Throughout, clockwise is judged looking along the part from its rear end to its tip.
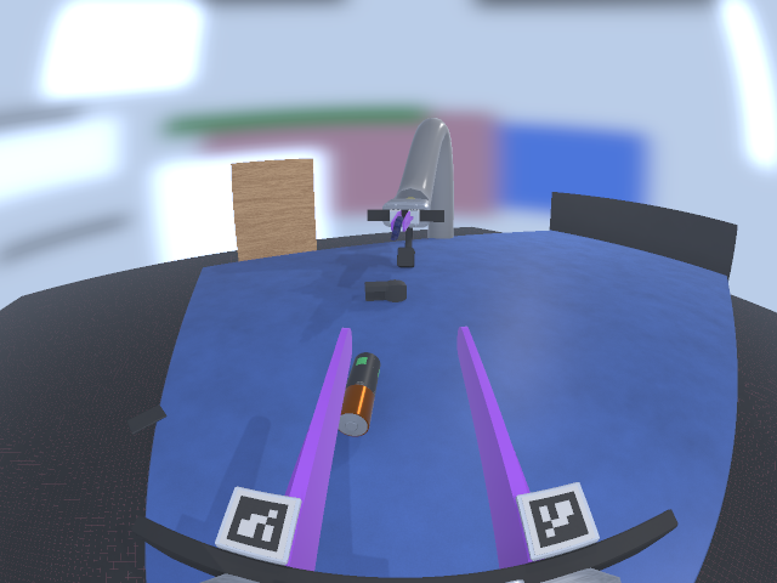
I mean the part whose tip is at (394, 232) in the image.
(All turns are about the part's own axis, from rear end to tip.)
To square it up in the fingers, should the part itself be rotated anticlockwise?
No
